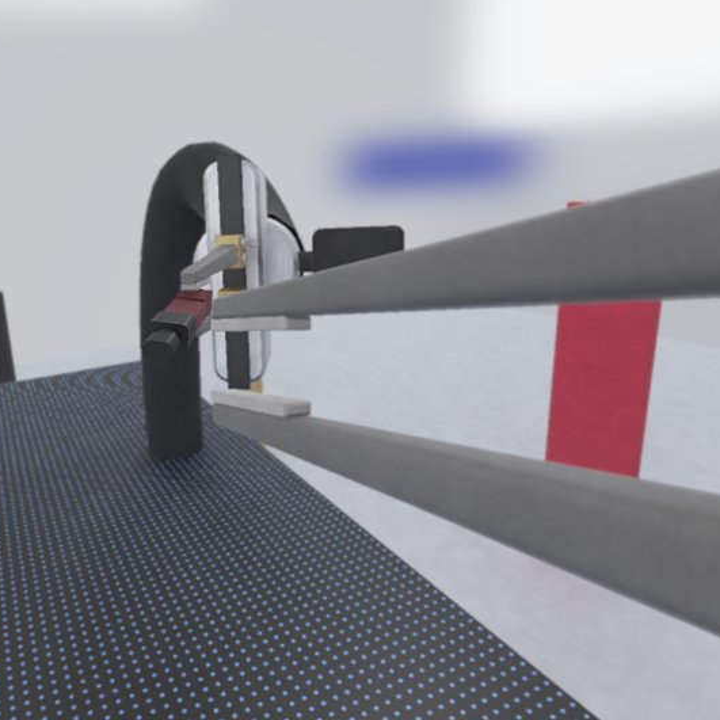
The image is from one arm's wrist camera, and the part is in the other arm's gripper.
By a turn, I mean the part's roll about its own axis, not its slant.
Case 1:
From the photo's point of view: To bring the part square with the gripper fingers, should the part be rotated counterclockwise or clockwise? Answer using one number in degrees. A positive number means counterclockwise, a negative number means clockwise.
8.8

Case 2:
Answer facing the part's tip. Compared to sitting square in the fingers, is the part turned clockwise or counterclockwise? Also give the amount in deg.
clockwise, 8.8 degrees

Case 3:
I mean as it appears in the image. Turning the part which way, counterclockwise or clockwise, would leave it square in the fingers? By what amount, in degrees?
counterclockwise, 8.8 degrees

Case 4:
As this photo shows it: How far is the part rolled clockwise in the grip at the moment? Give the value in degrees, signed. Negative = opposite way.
8.8
